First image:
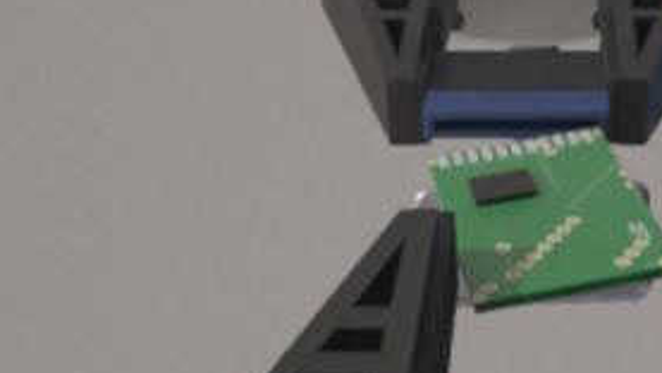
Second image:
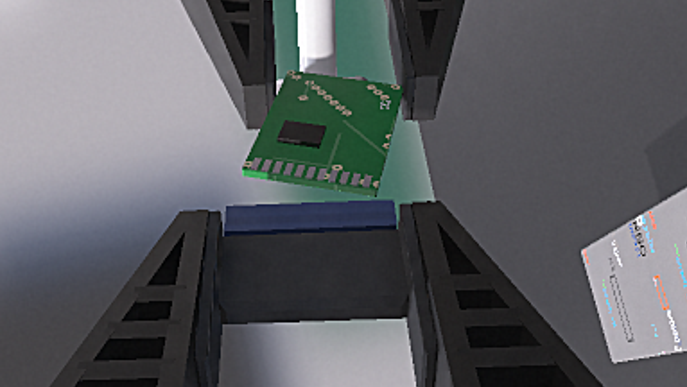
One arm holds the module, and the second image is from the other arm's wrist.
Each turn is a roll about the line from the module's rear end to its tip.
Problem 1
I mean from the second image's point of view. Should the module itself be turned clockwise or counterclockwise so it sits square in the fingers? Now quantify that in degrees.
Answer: counterclockwise, 4°

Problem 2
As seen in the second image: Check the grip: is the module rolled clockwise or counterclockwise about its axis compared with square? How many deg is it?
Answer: clockwise, 4°

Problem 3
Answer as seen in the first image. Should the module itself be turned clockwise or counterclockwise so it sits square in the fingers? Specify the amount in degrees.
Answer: clockwise, 4°
